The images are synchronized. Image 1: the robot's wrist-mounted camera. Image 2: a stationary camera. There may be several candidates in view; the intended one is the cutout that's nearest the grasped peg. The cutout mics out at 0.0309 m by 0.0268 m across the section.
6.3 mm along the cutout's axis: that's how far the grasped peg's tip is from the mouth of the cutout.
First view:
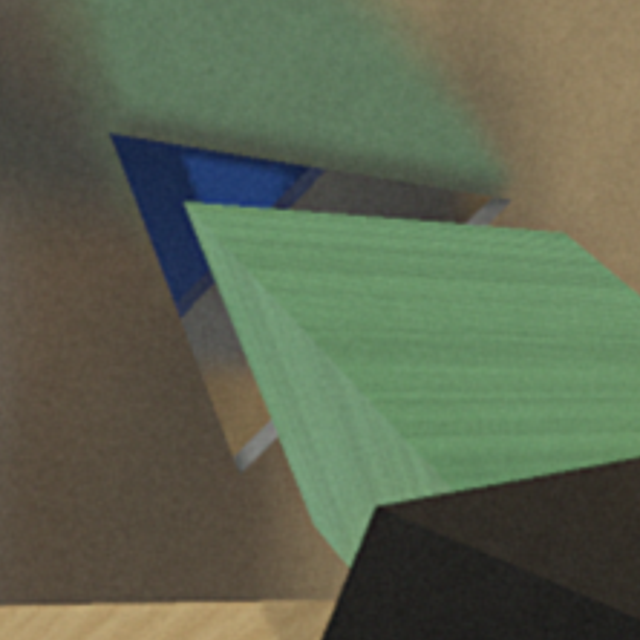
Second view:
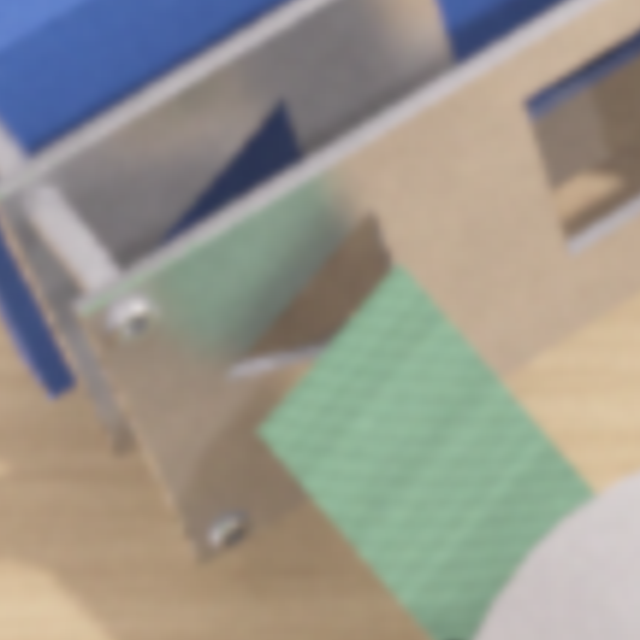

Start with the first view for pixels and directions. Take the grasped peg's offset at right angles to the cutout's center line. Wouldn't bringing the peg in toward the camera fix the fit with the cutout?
Yes
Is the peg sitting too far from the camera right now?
Yes
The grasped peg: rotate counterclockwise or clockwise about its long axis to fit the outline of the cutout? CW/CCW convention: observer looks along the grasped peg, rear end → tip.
clockwise
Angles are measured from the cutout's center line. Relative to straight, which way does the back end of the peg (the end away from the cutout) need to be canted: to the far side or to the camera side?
Camera side
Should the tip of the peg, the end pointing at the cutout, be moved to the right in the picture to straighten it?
Yes
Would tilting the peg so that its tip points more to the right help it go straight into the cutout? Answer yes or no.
yes
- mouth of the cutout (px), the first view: x=296, y=276
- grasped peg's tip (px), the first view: x=364, y=327
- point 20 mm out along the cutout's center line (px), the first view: x=399, y=417
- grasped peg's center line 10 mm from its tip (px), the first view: x=428, y=392
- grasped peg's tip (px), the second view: x=367, y=354
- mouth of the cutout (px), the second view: x=339, y=308
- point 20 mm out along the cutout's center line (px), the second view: x=422, y=412
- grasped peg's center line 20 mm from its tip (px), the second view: x=457, y=461
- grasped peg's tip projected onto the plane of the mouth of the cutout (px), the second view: x=341, y=322
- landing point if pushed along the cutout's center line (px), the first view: x=333, y=286
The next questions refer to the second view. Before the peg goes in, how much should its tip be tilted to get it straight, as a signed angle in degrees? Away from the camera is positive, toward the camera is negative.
+4.9°
